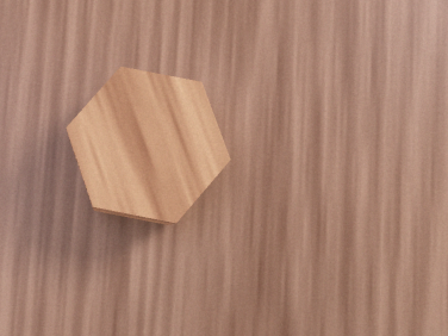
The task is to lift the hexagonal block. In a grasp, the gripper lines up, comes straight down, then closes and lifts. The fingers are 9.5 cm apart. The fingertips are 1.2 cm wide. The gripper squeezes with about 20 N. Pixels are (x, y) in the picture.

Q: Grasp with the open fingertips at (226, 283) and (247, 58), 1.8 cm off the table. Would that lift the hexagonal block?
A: No.
